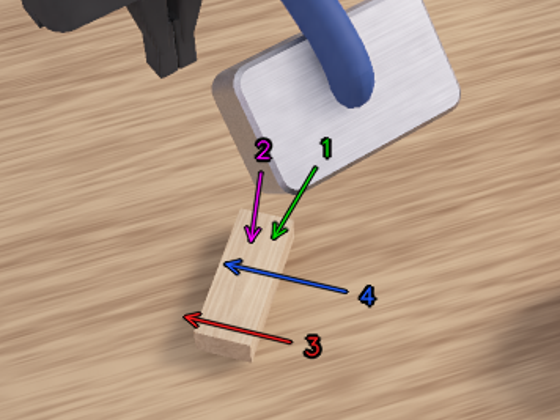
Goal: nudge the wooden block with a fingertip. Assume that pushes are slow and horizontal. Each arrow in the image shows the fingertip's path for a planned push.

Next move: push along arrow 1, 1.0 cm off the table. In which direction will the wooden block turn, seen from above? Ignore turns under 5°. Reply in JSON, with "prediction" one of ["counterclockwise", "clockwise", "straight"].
{"prediction": "straight"}
